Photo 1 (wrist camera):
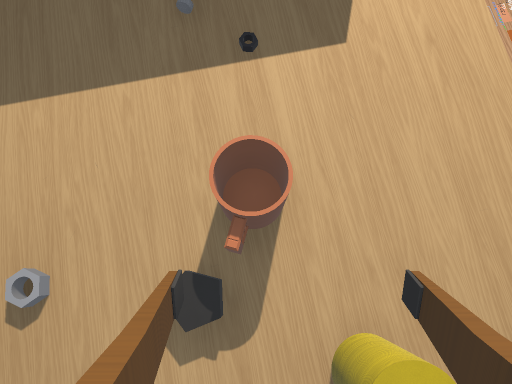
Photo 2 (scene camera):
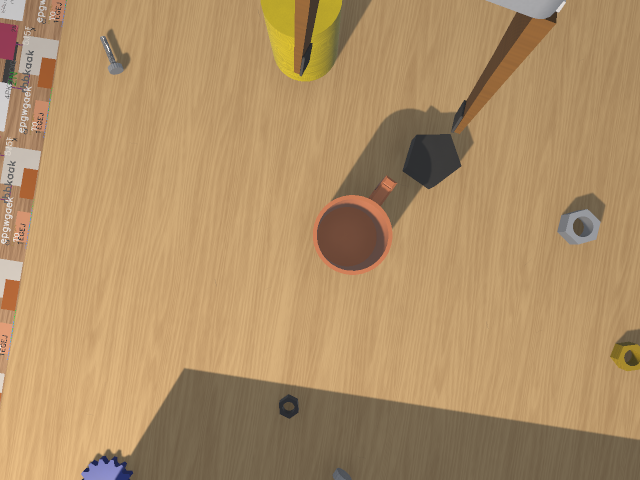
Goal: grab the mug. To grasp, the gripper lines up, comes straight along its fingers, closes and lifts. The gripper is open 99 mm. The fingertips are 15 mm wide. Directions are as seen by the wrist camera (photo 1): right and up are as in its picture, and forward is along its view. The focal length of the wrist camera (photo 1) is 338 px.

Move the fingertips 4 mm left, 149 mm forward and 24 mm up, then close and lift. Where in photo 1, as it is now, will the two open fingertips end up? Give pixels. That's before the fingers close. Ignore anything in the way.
(214, 211) and (325, 211)

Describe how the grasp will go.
It's held firmly, and lifts cleanly.

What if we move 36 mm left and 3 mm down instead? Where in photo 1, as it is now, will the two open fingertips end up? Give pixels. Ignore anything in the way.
(103, 292) and (323, 292)

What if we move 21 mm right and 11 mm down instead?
(229, 309) and (449, 309)

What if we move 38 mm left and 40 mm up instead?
(98, 196) and (318, 195)

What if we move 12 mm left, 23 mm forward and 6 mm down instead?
(170, 284) and (360, 284)

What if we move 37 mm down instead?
(183, 365) and (403, 365)

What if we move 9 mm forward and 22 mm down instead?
(187, 325) and (395, 325)

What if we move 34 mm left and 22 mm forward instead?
(126, 272) and (318, 272)

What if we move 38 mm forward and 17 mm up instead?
(197, 236) and (374, 236)
